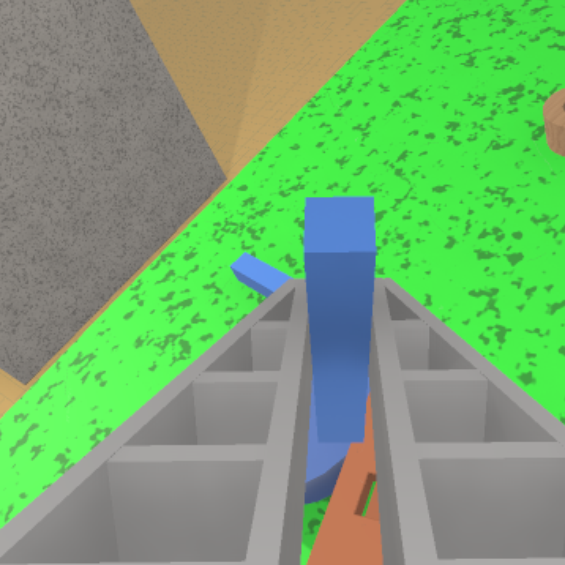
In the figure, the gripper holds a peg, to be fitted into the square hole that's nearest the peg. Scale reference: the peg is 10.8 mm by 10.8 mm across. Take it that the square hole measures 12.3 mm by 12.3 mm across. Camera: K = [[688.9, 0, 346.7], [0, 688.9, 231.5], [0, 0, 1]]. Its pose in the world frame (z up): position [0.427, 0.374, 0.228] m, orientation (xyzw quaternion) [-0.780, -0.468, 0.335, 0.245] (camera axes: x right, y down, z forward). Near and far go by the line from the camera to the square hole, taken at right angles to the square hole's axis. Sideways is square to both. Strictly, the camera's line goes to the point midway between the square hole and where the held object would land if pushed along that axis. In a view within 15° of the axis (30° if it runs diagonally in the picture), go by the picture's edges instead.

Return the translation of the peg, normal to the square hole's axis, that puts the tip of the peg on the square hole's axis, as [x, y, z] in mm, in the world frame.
[0.3, -0.9, 0.0]
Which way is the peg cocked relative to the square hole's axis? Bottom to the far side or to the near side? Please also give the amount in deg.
Far side, 16 degrees
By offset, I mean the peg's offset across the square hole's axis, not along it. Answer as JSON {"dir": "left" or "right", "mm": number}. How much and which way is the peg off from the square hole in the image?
{"dir": "right", "mm": 0.9}
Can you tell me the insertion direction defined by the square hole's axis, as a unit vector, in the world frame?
[0.00, 0.00, -1.00]
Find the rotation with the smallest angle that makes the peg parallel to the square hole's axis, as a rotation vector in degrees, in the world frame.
[13, -15, 0]
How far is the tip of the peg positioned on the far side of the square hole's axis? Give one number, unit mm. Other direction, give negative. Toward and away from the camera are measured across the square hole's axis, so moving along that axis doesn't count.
0.2
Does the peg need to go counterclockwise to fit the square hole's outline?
No
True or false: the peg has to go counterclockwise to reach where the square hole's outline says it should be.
False.
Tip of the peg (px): (340, 420)
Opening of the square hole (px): (381, 497)
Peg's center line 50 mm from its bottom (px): (340, 312)
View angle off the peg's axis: 22 degrees
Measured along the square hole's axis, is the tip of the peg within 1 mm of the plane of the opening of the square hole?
No
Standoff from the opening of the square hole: 39.9 mm
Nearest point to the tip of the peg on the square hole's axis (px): (338, 423)
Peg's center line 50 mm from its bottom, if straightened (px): (262, 286)
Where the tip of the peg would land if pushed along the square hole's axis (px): (383, 494)
